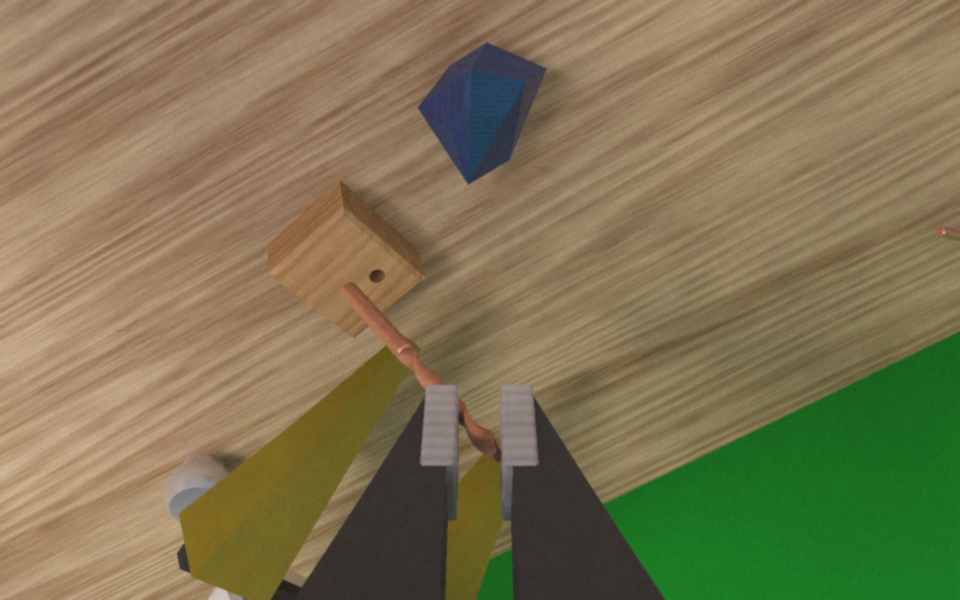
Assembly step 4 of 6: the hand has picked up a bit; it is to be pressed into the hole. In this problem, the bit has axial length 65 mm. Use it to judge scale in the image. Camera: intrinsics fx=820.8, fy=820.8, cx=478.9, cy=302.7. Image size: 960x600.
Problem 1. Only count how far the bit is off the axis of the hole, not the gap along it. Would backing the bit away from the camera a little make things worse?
No

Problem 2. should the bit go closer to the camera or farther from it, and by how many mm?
farther from the camera, 40.5 mm

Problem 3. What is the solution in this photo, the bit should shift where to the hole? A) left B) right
B

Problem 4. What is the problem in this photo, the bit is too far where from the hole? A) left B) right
A

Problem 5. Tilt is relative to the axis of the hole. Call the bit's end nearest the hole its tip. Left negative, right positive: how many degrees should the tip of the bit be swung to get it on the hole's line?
20°

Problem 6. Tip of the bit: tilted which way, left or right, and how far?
20° to the left

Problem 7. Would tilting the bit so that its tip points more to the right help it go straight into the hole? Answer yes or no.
yes
